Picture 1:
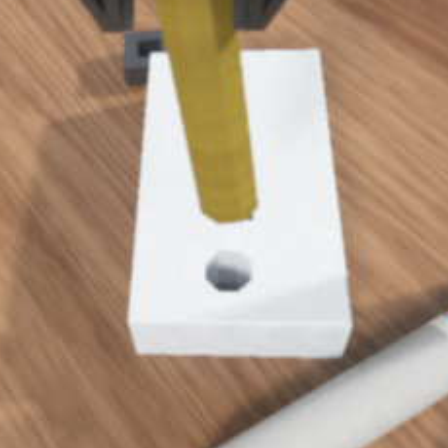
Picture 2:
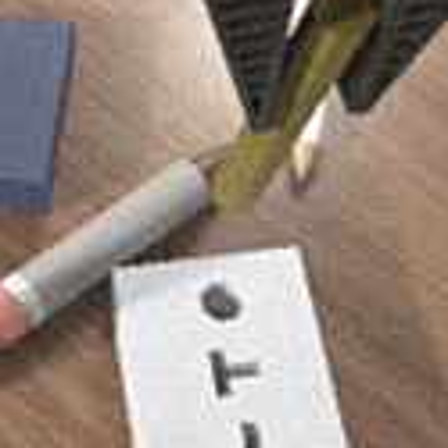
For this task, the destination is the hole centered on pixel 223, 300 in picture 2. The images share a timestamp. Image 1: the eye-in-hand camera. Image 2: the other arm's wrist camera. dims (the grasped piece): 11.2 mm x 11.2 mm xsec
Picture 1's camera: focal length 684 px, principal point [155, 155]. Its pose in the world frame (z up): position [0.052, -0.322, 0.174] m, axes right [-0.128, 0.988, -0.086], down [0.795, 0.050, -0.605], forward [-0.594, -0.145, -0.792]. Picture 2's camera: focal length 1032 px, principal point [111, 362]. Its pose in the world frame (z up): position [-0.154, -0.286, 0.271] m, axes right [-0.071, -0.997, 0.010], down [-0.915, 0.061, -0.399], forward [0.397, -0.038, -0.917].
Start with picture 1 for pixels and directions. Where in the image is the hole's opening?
[227, 269]
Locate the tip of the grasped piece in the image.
[229, 201]
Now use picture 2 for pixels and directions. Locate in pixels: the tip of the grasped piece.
[235, 192]
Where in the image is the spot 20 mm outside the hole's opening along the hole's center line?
[231, 265]
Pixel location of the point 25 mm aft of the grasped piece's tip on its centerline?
[264, 142]
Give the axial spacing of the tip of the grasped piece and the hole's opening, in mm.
42.0
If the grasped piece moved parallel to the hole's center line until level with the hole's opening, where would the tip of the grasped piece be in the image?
[216, 276]
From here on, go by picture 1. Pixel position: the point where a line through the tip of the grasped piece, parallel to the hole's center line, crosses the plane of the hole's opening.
[229, 297]
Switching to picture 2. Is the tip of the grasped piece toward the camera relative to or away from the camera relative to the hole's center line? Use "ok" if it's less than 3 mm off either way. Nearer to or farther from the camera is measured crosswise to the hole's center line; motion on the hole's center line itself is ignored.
away
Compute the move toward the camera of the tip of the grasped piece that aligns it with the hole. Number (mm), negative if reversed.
+7.0
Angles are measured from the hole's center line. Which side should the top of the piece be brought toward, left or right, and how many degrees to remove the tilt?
Left, 9°
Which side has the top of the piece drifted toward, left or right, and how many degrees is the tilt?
Right, 9°
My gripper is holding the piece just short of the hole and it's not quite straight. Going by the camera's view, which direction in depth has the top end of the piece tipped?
Toward the camera
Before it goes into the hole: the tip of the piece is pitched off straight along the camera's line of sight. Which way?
Away from the lens
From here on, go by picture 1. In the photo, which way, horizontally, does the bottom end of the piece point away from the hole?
Right
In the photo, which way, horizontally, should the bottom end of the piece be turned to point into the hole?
Left
